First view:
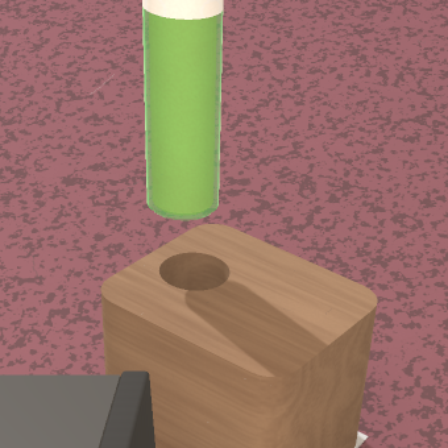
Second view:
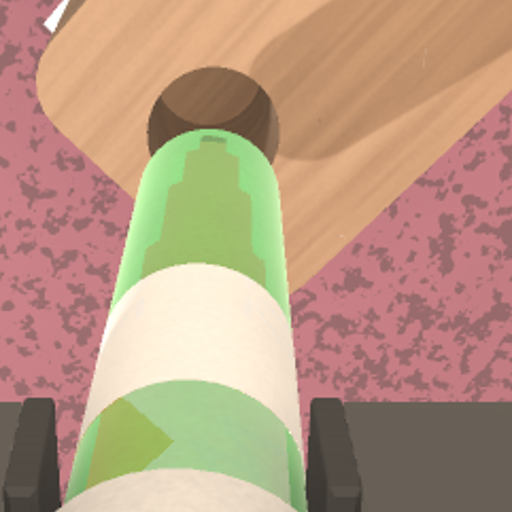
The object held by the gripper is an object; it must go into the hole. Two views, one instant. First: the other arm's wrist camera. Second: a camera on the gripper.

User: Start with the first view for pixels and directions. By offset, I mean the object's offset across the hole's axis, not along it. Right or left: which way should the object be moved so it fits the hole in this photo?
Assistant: right
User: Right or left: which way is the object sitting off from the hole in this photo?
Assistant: left
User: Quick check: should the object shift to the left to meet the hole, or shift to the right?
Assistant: It should shift to the right.
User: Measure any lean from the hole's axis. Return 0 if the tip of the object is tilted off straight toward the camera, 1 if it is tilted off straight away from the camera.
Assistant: 0
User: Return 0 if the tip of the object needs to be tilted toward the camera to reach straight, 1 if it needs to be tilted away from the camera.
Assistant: 1
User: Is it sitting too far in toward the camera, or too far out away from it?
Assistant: Too far out away from it
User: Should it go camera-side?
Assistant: Yes.
